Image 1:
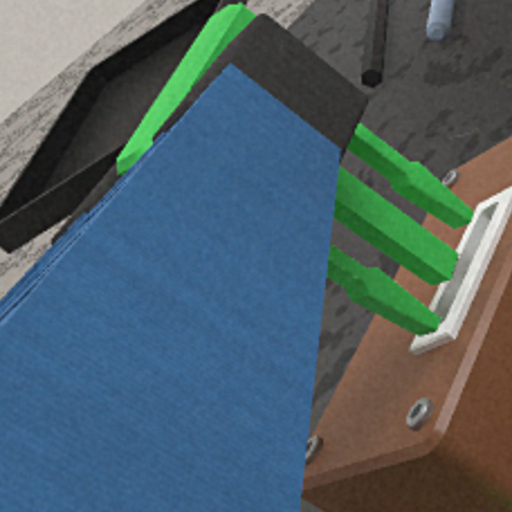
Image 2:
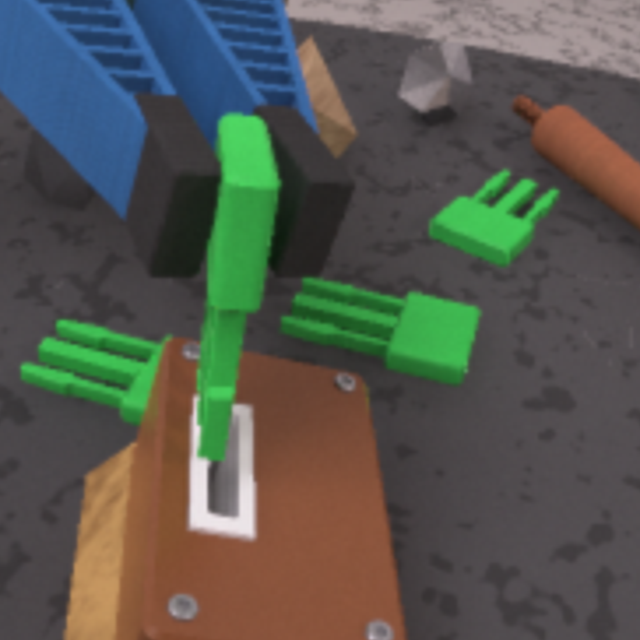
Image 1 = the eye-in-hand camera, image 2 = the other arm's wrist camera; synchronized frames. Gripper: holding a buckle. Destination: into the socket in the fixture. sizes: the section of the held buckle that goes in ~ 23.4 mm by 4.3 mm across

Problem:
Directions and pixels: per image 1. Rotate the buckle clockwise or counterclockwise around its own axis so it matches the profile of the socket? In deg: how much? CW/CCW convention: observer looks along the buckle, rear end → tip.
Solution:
1.0° clockwise

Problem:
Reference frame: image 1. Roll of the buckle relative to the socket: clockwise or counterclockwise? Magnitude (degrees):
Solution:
1.0° counterclockwise

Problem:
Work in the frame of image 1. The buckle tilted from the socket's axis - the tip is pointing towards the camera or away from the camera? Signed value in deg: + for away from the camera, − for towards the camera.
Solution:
10.7

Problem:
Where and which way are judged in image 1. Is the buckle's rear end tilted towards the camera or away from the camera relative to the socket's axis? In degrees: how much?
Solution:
10.7° towards

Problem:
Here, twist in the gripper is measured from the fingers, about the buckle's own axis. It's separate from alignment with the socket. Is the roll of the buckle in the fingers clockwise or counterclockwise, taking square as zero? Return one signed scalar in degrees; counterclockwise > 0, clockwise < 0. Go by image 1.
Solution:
-19.3

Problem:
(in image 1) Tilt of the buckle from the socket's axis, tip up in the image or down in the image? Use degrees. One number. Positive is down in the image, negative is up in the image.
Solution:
-1.5

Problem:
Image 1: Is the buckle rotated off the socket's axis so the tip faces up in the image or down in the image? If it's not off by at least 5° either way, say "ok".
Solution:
ok

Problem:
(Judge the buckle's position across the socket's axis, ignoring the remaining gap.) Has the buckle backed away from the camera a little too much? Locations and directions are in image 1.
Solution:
No

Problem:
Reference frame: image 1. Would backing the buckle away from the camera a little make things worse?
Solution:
No
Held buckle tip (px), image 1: (447, 271)
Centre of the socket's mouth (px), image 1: (464, 262)
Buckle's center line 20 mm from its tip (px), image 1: (348, 200)
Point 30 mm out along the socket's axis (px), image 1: (315, 147)
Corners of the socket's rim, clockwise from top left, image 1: (481, 210), (500, 200), (444, 322), (424, 331)
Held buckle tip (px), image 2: (209, 419)
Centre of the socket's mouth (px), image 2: (223, 460)
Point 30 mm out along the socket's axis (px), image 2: (276, 323)
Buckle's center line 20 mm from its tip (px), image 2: (223, 317)
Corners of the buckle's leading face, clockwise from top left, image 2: (196, 382), (220, 384), (224, 460), (197, 459)
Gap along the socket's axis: 3.4 mm
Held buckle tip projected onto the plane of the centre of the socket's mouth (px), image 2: (204, 433)
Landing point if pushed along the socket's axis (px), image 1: (464, 284)
